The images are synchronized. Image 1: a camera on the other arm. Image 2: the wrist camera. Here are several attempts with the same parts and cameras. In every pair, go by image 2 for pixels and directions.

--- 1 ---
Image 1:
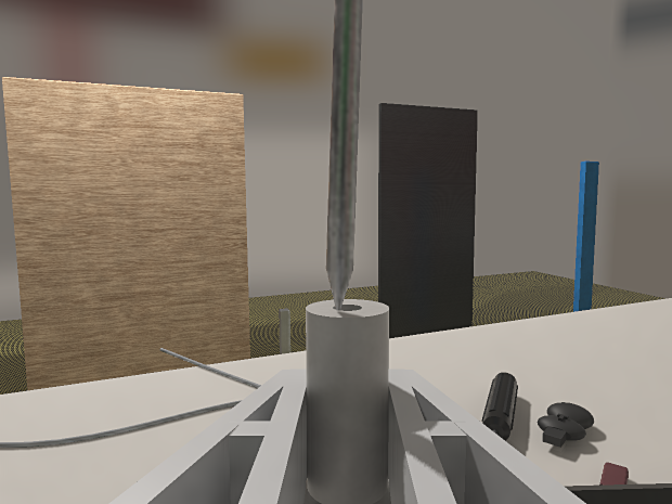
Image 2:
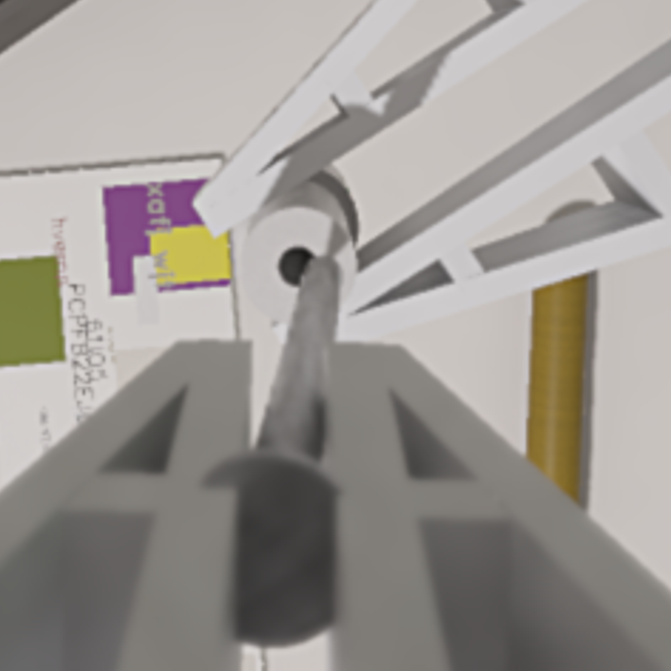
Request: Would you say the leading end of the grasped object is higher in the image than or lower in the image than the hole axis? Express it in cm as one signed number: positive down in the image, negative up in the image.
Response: -0.02
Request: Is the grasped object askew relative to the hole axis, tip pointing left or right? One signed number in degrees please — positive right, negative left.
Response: 3
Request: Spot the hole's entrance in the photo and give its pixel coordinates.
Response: (298, 266)
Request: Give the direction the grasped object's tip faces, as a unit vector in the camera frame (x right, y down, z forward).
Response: [0.07, 0.03, 1.00]

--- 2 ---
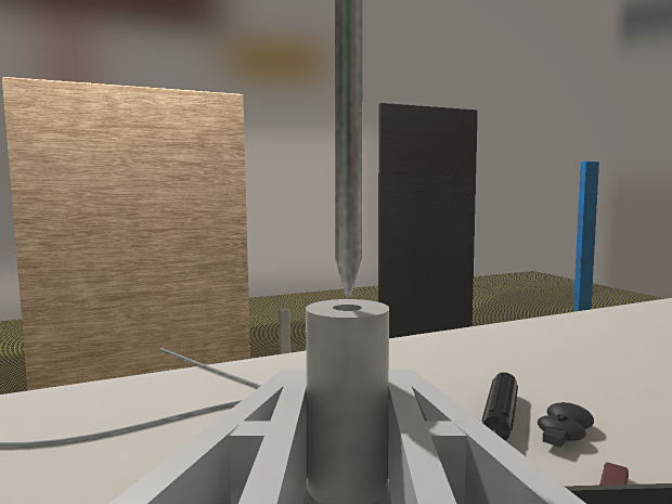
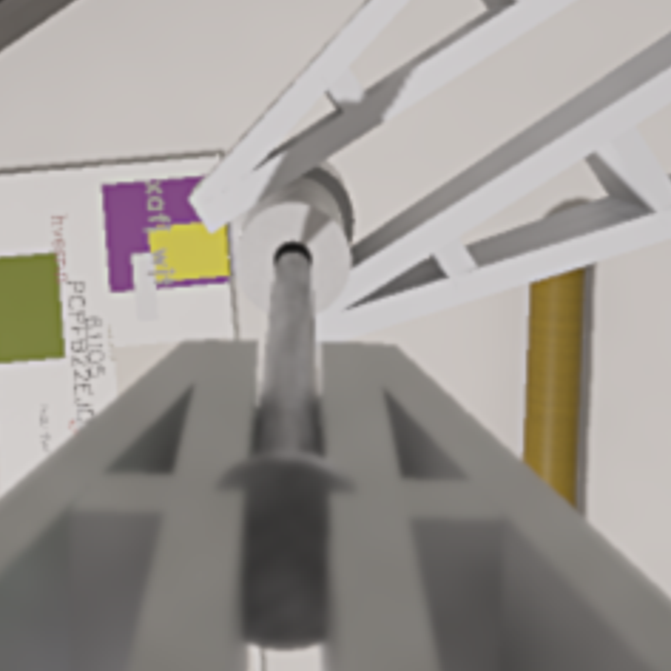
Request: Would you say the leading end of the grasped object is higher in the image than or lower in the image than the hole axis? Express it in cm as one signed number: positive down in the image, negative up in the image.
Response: -0.01
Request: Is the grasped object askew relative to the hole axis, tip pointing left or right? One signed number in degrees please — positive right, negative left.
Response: 0
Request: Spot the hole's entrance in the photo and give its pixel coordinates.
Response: (292, 261)
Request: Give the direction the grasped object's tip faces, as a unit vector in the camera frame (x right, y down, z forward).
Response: [0.02, 0.03, 1.00]

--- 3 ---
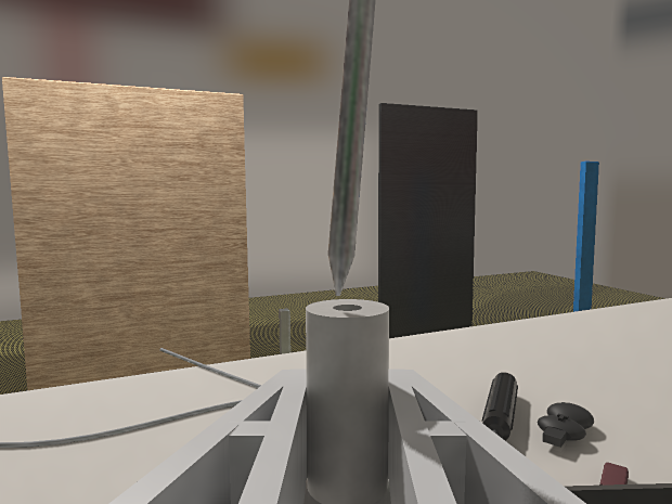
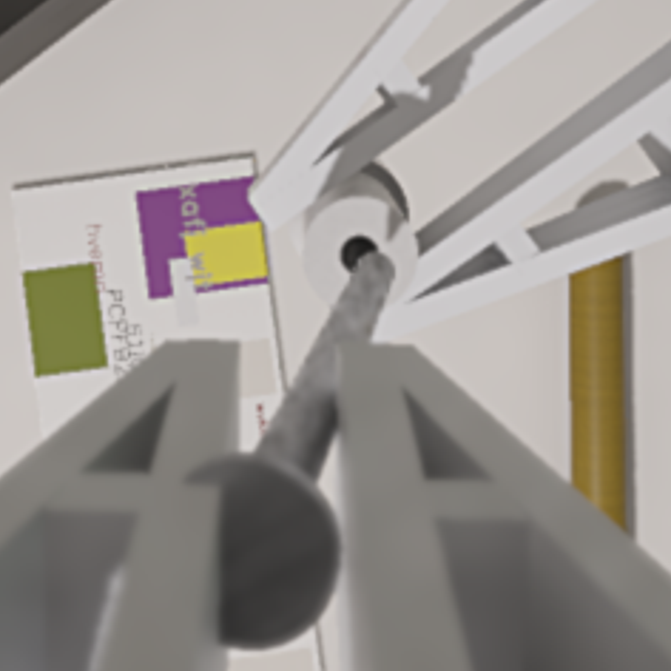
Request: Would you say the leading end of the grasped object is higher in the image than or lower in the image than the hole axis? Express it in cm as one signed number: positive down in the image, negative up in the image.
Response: 0.02
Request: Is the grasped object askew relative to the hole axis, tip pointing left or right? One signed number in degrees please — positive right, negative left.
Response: 9
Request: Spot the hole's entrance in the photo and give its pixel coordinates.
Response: (360, 255)
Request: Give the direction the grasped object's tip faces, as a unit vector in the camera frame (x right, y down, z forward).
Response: [0.16, 0.02, 0.99]
